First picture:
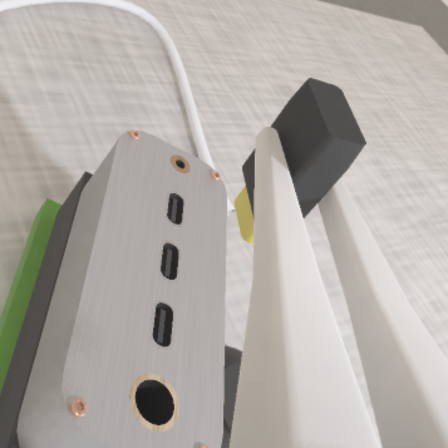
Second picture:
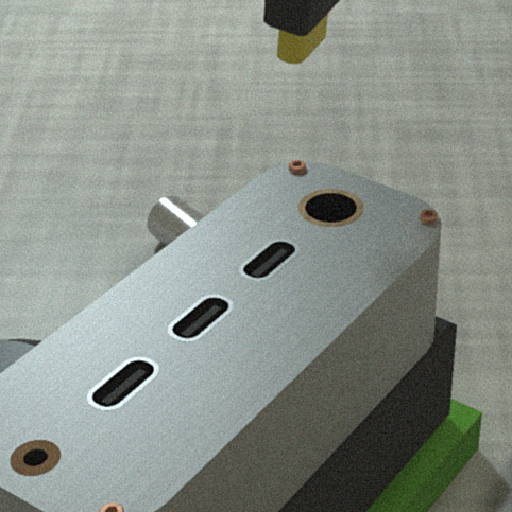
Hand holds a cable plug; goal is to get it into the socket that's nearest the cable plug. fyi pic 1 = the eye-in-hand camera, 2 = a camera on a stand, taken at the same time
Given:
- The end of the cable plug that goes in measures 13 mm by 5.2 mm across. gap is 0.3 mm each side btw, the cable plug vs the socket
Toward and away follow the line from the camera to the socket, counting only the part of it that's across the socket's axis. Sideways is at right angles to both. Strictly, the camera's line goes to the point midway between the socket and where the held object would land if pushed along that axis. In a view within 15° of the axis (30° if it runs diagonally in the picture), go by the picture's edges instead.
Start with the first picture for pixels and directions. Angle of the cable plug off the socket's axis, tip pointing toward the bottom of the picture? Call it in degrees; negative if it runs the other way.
+6

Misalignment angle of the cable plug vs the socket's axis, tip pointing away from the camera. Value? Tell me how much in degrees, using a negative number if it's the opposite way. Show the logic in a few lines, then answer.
If it were straight, the cable plug would be seen about 54° from end-on
It's seen about 51° from end-on
Its back end leans 54 - 51 = 3° nearer to the camera, so its tip points further from the camera
So: +3

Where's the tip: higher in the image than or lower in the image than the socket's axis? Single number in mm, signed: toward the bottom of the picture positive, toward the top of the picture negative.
-4.8

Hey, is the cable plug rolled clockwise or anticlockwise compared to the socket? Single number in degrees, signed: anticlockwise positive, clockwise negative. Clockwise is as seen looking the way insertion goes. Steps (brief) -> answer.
Across its tip, its midline runs from (236, 218) to (257, 223)
Matched to the socket, that would run from (236, 217) to (258, 225)
So it's rolled about 10° anticlockwise
So: +10

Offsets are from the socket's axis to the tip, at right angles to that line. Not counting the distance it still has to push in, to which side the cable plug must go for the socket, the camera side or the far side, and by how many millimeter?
To the far side, 6.1 mm.

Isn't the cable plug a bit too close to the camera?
Yes
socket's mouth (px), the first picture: (163, 324)
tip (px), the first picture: (247, 221)
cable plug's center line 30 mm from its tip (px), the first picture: (325, 122)
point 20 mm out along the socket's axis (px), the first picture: (202, 289)
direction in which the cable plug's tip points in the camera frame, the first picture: [-0.36, 0.67, 0.65]
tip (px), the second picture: (301, 46)
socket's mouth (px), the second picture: (269, 259)
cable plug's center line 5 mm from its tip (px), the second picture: (303, 21)
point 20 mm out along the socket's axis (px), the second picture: (266, 178)
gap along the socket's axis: 49.6 mm
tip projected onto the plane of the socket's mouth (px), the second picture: (305, 265)
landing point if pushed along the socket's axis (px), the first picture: (139, 322)

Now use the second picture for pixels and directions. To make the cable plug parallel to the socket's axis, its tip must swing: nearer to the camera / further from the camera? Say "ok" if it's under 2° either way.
nearer

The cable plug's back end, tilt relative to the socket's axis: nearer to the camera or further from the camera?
nearer
